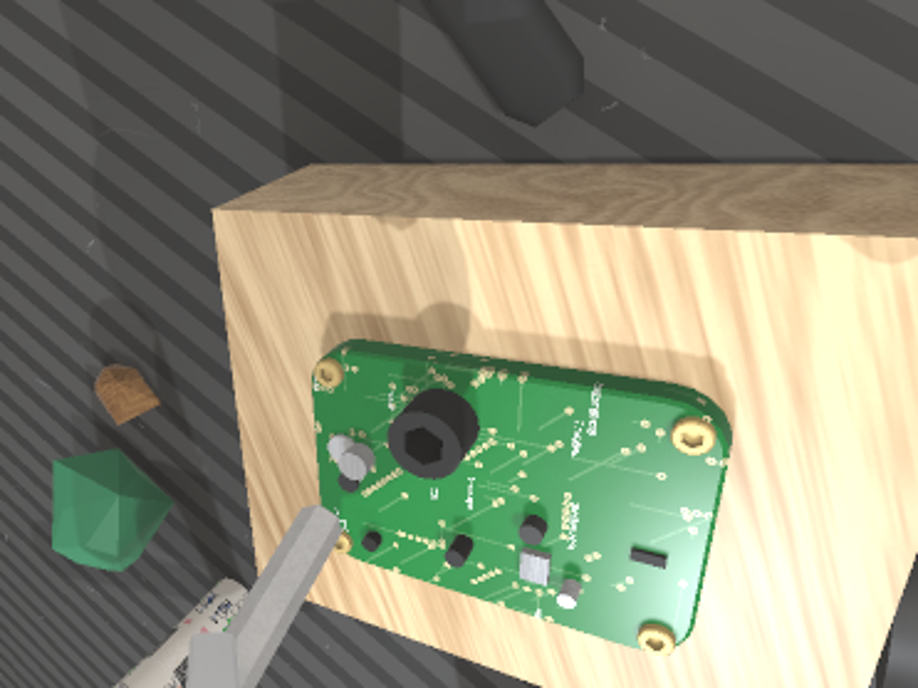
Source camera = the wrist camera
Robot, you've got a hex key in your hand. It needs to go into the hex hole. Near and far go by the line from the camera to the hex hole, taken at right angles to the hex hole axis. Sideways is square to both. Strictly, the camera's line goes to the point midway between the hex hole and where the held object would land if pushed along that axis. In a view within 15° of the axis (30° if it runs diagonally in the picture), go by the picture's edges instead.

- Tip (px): (322, 518)
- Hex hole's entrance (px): (423, 446)
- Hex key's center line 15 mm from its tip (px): (283, 585)
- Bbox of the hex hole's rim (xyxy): [404, 427, 442, 464]
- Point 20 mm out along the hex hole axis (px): (379, 500)
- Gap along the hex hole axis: 29.1 mm
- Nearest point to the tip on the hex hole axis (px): (357, 529)
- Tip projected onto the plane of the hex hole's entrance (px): (391, 438)
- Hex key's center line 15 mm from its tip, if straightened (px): (278, 570)

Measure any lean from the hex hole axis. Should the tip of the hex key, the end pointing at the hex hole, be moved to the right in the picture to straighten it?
Yes

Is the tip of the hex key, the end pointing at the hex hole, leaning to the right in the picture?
No

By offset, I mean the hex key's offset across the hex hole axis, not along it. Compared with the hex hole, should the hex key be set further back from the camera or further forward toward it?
Further forward

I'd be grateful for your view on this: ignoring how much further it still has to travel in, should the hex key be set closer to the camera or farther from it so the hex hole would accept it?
closer

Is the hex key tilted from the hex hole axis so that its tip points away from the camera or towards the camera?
Towards
